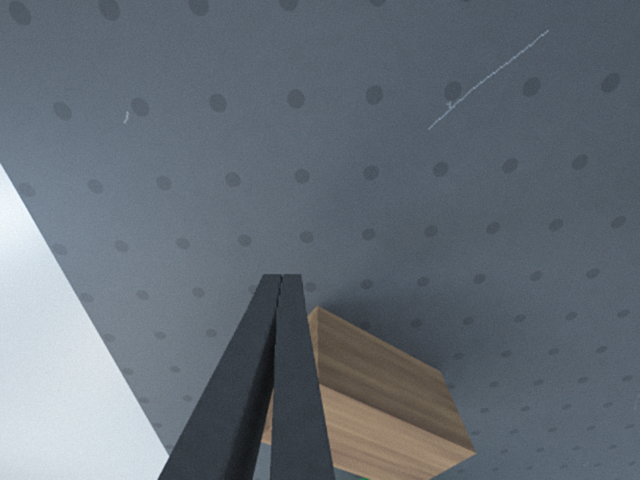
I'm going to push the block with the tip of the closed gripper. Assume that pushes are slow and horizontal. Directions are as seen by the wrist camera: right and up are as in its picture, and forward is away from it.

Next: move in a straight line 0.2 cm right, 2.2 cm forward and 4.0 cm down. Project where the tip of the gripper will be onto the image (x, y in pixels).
(295, 384)

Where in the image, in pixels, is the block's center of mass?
(363, 400)

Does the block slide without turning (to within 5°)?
No.

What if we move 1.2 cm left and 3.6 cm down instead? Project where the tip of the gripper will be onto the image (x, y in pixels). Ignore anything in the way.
(248, 403)
